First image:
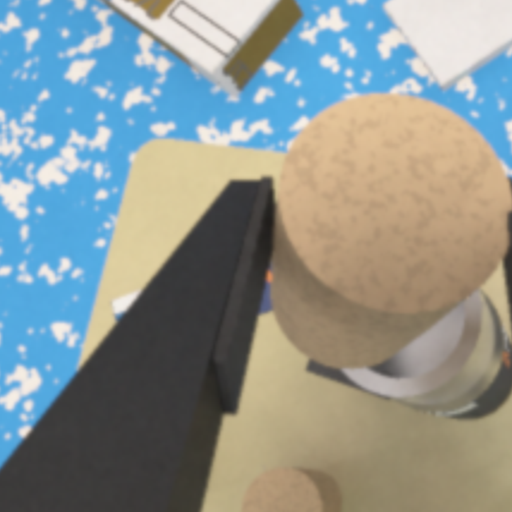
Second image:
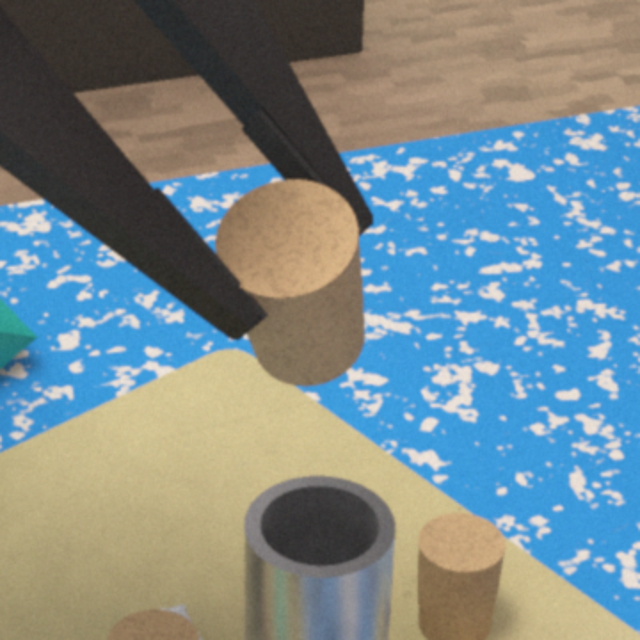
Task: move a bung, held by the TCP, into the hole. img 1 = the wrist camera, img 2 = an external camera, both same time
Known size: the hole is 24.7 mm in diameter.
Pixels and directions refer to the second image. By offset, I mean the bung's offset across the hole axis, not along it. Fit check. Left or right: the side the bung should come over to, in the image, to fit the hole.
Right

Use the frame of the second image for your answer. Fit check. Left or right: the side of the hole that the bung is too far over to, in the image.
Left

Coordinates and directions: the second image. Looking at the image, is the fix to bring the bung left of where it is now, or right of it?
The fix is to bring it right.

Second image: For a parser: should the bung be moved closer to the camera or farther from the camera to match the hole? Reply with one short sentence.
It should be moved closer to the camera.

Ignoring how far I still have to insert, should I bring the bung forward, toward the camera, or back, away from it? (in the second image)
I should bring it forward.

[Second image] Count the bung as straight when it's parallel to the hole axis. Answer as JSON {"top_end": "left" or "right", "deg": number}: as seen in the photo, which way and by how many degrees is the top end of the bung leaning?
{"top_end": "left", "deg": 7}

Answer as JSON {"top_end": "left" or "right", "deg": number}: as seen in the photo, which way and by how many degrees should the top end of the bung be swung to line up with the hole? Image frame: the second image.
{"top_end": "right", "deg": 7}

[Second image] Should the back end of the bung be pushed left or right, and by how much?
Right, 7°

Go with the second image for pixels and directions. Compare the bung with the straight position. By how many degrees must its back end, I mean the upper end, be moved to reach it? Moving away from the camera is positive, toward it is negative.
+23°

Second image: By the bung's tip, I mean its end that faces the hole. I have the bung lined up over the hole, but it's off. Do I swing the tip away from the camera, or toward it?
Toward the camera.
